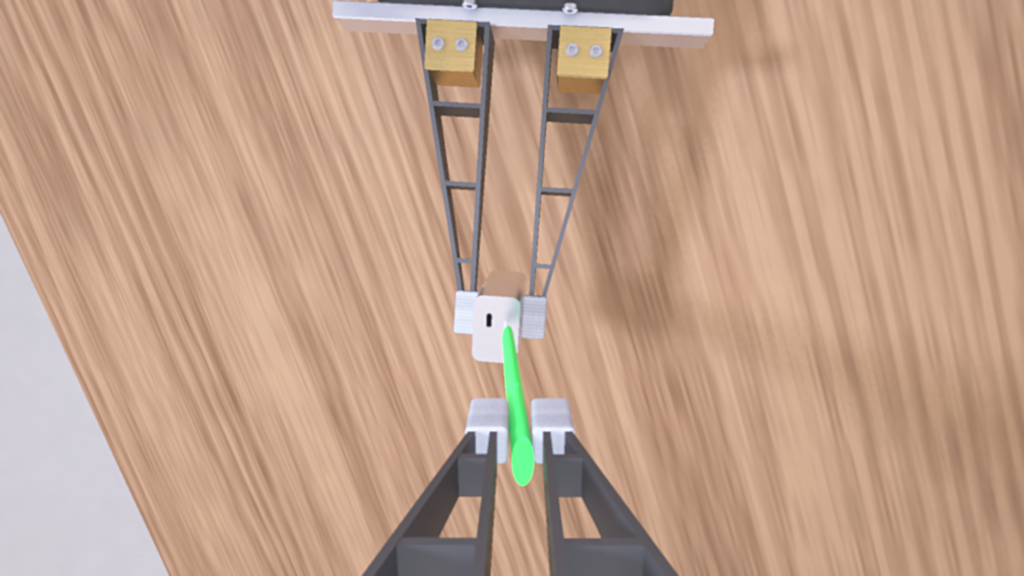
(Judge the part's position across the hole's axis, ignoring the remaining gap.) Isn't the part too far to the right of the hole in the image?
Yes
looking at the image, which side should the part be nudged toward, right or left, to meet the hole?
left
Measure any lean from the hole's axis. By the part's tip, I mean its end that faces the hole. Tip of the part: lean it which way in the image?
Right
